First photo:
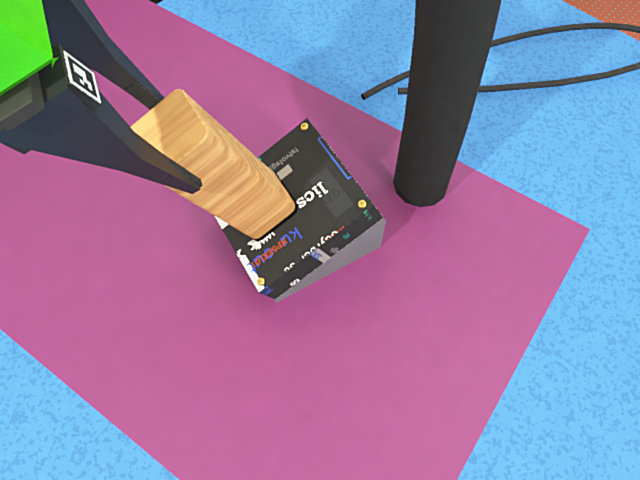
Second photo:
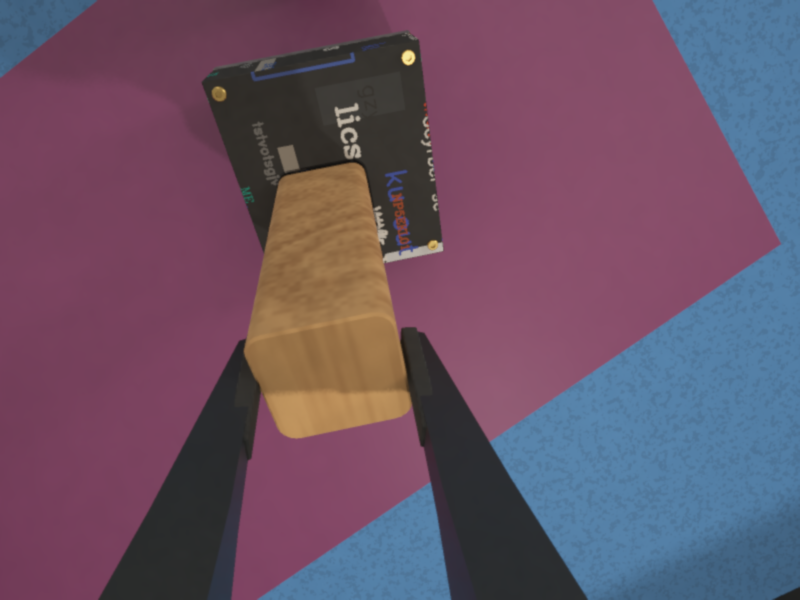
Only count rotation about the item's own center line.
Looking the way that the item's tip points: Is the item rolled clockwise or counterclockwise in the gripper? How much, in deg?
Counterclockwise, 12°
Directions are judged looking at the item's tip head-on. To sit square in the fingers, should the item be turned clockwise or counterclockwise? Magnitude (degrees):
Counterclockwise, 12°
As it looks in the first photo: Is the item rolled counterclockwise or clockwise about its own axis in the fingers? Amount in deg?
Counterclockwise, 12°
